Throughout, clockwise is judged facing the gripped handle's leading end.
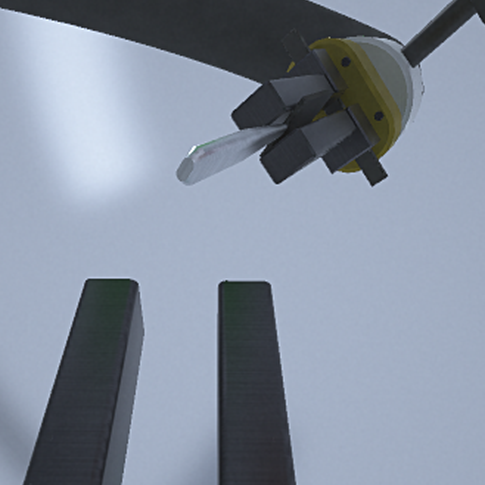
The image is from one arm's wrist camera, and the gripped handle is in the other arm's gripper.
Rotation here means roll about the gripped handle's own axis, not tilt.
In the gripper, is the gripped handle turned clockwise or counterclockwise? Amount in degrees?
Counterclockwise, 14°
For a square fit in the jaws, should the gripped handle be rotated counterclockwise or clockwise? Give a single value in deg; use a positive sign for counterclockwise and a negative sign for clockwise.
-14
